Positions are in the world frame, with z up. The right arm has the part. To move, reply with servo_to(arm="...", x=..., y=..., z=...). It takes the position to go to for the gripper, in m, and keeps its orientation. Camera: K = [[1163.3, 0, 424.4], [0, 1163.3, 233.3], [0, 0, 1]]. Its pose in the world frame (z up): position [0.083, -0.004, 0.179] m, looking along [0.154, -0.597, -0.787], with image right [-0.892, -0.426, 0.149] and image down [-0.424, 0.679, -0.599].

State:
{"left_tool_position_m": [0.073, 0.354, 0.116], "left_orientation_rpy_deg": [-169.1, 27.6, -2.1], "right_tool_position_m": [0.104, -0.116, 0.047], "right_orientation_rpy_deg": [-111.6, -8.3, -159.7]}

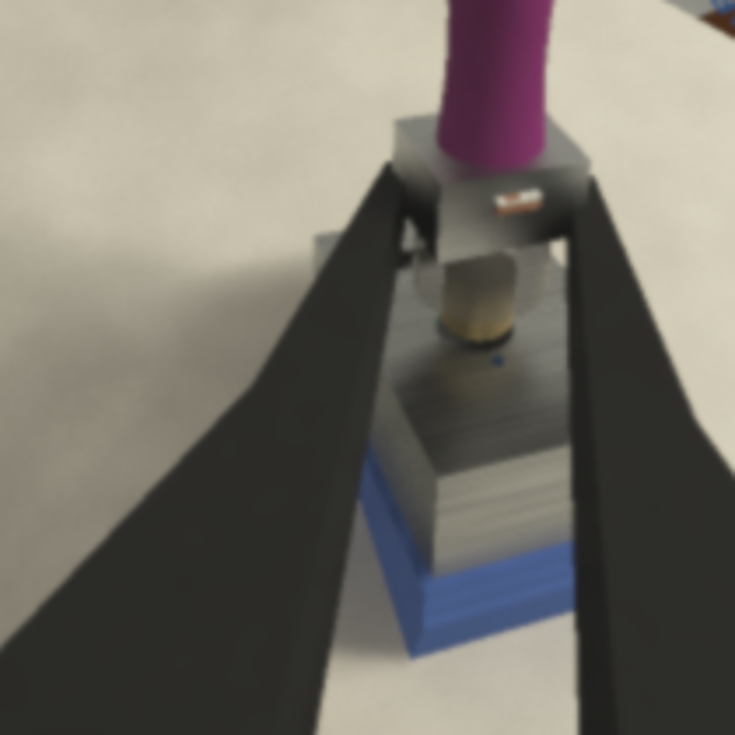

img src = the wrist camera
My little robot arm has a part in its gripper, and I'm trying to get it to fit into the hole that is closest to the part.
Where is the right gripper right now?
[0.104, -0.116, 0.047]
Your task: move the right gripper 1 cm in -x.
servo_to(arm="right", x=0.094, y=-0.116, z=0.047)
